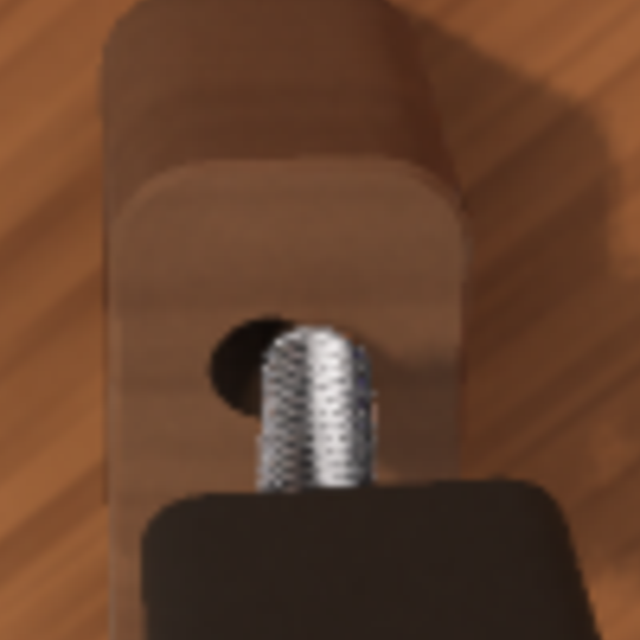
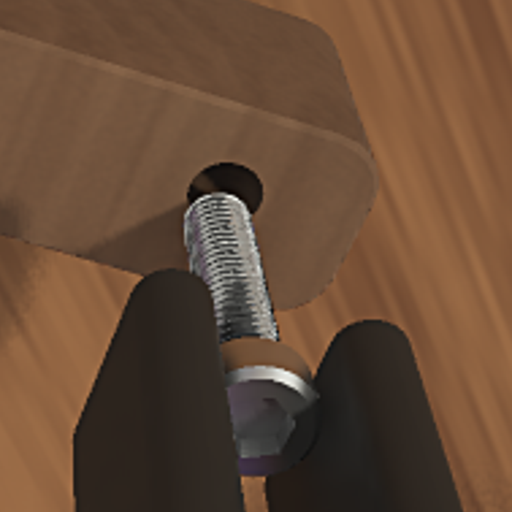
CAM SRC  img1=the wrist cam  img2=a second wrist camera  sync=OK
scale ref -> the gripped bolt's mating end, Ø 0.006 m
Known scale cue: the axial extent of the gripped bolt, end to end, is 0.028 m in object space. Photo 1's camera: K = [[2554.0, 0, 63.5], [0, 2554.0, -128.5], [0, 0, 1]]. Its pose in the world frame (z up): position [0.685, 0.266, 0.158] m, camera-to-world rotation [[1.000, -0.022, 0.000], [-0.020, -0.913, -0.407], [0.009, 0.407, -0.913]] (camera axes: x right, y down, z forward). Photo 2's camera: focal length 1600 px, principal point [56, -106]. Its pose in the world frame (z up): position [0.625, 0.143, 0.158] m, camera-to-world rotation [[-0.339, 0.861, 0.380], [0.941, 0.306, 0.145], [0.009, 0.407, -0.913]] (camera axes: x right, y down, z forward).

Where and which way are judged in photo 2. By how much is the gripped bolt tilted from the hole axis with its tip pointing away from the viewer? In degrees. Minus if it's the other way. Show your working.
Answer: If it were straight, the gripped bolt would be seen about 36° from end-on
It's seen about 30° from end-on
Its rear end leans 36 - 30 = 6° toward the viewer, so its tip points away from the viewer
Answer: 6
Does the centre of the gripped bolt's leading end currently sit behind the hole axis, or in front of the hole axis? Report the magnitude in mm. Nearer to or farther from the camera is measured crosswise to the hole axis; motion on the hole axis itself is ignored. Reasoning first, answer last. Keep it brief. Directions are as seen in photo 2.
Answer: Photo 2: tip at [217, 221], hole at [225, 194]
Photo 1: tip at [316, 368], hole at [269, 368]
Let g be the gap along the axis, d the offset away from photo 2's camera, and s the offset to the right in photo 2
s ≈ -1.1 mm
In photo 2 it looks 2.1 mm out along the axis: 0.58 g + 0.82 d + 0.01 s = 2.1
In photo 1 it looks 0.3 mm out along the axis: 0.58 g - 0.32 d - 0.75 s = 0.3
Solving: g = 0.4 mm, d = 2.3 mm
Answer: 2.3 mm behind
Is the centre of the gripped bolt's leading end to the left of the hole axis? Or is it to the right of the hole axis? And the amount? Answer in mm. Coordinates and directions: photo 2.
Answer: 1.1 mm left
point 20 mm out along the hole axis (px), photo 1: [304, 615]
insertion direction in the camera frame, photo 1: [-0.01, -0.41, 0.91]
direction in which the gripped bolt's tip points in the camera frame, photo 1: [0.08, -0.44, 0.89]
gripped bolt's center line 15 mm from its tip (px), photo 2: [236, 318]
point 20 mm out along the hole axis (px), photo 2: [253, 348]
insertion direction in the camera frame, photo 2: [-0.01, -0.41, 0.91]
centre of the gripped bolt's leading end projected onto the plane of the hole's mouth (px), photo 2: [216, 218]
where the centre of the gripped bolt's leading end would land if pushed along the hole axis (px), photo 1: [316, 364]
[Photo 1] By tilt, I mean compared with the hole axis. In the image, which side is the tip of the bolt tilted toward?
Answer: Right
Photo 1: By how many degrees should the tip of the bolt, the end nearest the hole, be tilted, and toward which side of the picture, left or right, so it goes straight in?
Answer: 5° to the left
